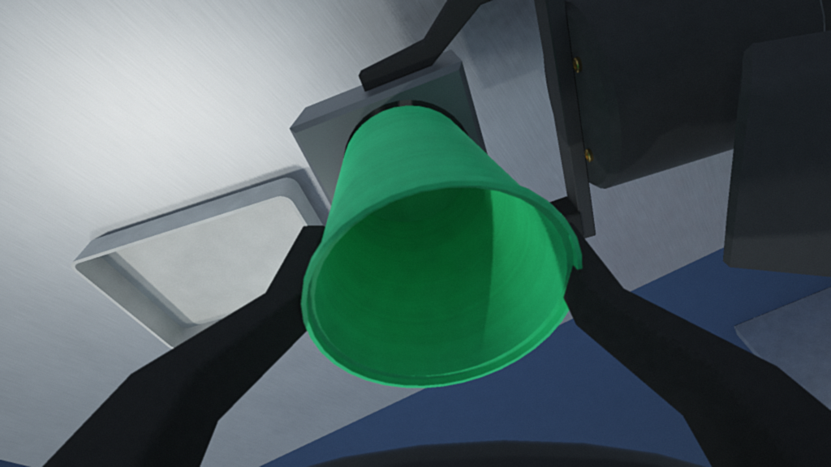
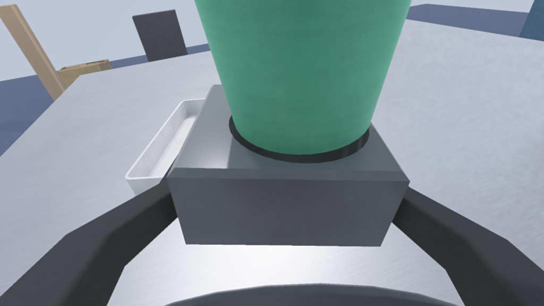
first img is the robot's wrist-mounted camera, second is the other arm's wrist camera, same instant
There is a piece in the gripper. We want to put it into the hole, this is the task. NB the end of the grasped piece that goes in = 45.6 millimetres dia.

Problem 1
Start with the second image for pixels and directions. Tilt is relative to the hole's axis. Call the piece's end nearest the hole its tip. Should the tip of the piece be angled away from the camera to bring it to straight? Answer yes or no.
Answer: no

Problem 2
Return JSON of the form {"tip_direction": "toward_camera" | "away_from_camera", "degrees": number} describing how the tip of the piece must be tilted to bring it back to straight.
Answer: {"tip_direction": "toward_camera", "degrees": 5}

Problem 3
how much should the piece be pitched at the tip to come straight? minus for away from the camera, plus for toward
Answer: +5°

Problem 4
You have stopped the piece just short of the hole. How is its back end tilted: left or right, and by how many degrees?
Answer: Left, 5°

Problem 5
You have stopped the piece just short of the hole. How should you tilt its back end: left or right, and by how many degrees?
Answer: Right, 5°

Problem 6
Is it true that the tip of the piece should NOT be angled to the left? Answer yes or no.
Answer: no
